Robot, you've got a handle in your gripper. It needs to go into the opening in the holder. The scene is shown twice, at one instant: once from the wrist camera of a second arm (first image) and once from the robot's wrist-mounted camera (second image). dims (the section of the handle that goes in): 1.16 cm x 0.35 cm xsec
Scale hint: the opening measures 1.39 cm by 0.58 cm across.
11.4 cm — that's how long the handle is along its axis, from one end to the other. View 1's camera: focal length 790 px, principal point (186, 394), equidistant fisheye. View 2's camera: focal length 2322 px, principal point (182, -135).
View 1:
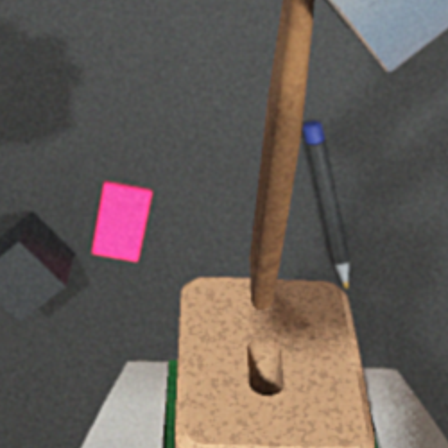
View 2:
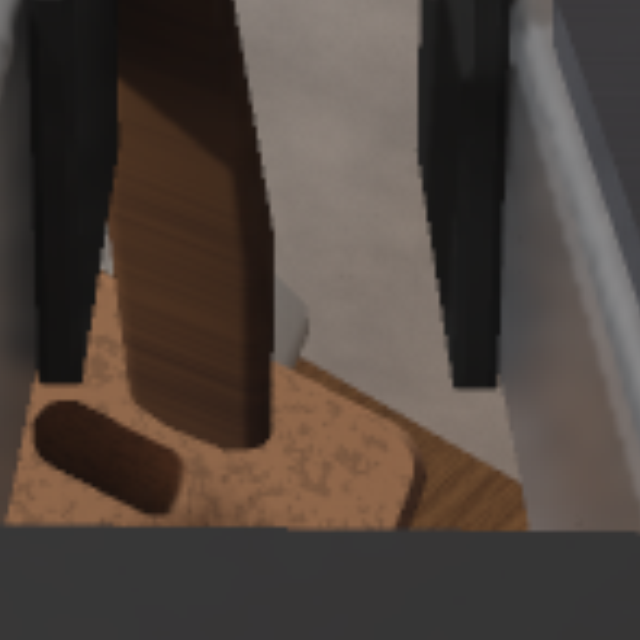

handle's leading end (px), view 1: (259, 292)
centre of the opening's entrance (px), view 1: (265, 366)
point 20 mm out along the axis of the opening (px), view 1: (276, 270)
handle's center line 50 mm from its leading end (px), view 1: (294, 34)
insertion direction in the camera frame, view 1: [-0.02, 0.69, 0.72]
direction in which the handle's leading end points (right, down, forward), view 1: [-0.01, 0.48, 0.88]
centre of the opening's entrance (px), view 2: (111, 457)
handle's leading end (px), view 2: (201, 426)
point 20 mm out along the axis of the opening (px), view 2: (161, 390)
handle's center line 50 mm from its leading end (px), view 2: (182, 117)
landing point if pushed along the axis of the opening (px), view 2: (169, 464)
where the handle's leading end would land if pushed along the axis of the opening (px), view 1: (253, 347)
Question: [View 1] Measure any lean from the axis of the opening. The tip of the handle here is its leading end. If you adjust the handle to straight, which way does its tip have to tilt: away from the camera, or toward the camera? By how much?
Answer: Toward the camera, 15 degrees
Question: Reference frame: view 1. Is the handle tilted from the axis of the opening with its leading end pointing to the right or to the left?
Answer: left
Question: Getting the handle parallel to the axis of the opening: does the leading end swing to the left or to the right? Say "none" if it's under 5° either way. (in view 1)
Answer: none
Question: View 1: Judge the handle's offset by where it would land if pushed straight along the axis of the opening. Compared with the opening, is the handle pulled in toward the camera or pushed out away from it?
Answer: Pushed out
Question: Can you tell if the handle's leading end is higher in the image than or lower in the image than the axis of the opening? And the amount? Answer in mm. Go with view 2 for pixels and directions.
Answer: lower, 0.3 mm
